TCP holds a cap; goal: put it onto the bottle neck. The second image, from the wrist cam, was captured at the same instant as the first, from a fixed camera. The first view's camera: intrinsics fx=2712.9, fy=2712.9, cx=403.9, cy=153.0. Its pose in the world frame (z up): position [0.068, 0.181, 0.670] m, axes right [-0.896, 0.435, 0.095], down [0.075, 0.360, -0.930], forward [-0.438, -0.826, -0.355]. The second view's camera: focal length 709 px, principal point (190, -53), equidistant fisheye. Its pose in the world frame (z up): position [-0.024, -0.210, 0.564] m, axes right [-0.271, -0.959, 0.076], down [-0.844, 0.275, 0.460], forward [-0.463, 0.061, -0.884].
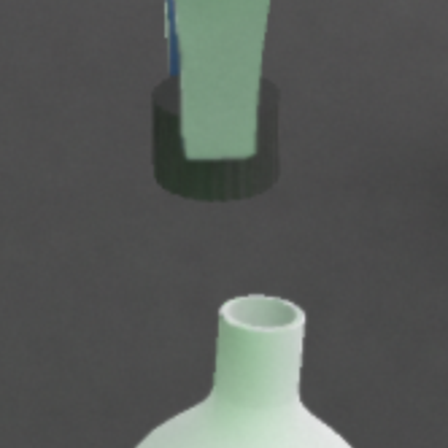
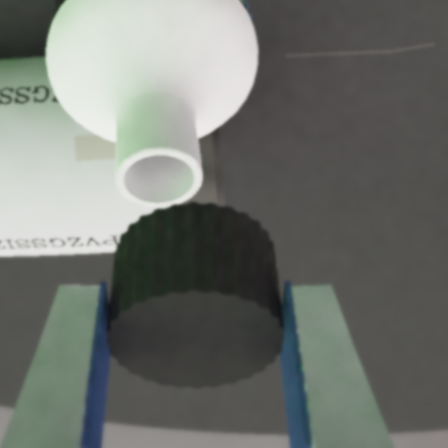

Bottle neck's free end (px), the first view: (262, 312)
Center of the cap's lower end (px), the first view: (216, 173)
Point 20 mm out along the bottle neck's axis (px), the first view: (272, 200)
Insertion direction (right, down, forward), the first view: [-0.10, 0.93, 0.35]
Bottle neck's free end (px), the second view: (159, 179)
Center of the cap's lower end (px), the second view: (194, 257)
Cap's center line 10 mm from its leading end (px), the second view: (195, 317)
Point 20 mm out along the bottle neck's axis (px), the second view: (165, 279)
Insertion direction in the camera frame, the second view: [-0.08, -0.46, 0.88]
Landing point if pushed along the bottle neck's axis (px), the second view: (182, 139)
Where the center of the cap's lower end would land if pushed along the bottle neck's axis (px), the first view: (206, 302)

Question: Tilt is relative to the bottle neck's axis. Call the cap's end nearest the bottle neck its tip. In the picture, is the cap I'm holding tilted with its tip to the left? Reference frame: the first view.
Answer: No

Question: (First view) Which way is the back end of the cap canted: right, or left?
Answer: It's canted left.

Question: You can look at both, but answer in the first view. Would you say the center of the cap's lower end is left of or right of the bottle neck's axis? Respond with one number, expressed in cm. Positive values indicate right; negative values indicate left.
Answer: -0.9

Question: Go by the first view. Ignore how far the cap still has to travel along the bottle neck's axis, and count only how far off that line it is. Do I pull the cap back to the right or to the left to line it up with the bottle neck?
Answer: right

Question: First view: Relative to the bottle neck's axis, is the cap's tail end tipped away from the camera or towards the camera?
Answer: Towards

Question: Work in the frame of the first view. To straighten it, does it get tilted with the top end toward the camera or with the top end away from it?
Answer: Top away

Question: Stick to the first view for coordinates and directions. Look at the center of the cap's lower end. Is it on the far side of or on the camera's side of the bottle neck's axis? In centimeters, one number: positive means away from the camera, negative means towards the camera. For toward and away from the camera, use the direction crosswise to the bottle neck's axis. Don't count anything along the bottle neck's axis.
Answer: 0.3

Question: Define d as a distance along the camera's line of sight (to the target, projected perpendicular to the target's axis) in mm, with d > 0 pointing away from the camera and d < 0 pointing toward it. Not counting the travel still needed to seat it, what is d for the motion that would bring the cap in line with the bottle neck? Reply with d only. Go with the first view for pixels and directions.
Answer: -3
